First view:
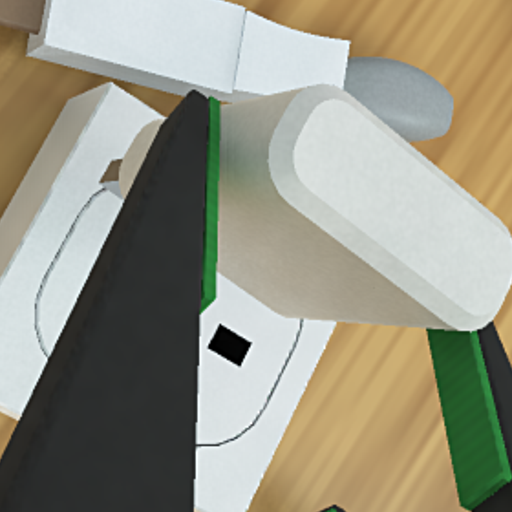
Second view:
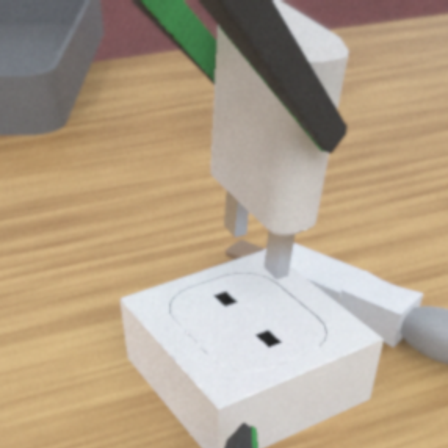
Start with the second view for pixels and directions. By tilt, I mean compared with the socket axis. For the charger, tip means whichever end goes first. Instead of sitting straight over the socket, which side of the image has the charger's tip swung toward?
Left

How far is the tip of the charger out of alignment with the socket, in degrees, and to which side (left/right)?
4 degrees, left

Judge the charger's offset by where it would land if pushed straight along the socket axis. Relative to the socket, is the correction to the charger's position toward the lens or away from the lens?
Toward the lens

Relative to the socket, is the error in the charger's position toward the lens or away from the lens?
Away from the lens

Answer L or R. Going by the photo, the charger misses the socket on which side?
R

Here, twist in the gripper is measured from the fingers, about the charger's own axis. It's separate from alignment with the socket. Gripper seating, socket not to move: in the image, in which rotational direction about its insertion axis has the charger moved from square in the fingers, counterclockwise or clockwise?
Clockwise

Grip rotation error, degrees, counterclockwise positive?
-2°

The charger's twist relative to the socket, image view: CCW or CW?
CW

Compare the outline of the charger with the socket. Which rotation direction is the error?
Clockwise

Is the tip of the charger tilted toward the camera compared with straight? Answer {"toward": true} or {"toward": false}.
{"toward": false}

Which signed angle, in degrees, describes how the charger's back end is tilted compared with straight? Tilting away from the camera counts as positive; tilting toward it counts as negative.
-3°
